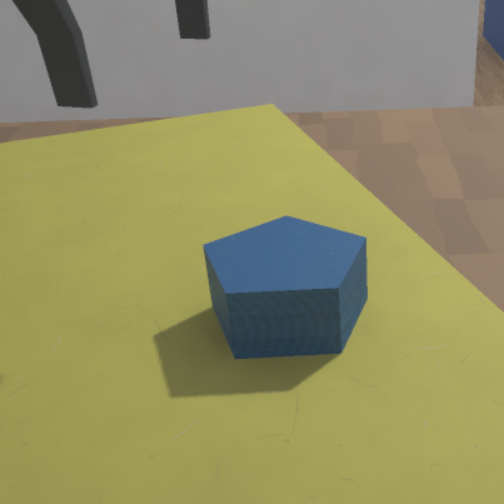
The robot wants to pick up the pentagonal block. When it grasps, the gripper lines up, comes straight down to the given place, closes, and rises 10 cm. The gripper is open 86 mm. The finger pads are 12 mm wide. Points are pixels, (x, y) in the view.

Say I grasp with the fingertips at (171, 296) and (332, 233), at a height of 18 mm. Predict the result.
It's held firmly, and lifts cleanly.
